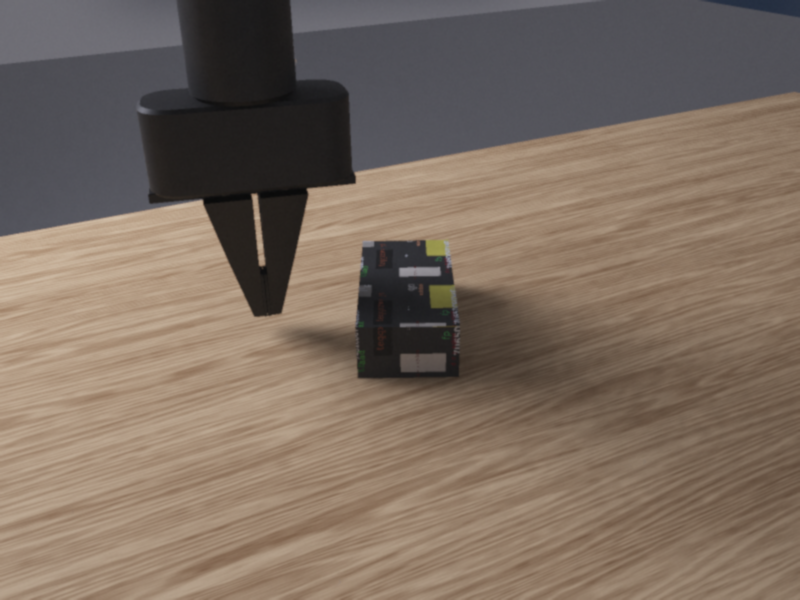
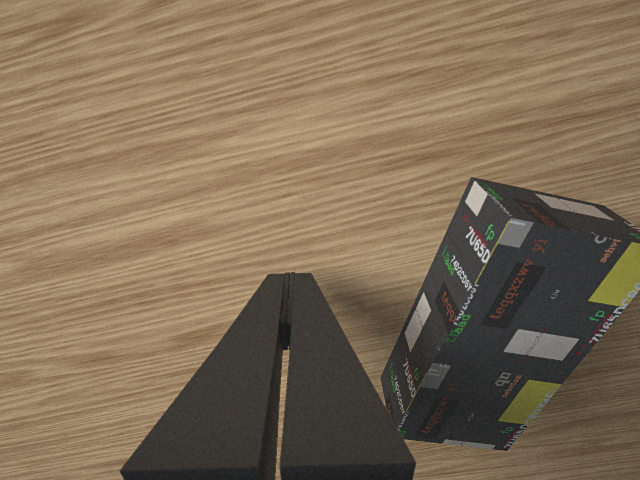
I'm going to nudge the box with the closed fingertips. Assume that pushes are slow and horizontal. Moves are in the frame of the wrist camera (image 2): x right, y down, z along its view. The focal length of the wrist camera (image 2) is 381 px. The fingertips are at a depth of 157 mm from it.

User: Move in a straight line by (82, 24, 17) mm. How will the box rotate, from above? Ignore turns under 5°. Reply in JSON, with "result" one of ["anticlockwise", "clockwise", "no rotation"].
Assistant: {"result": "anticlockwise"}
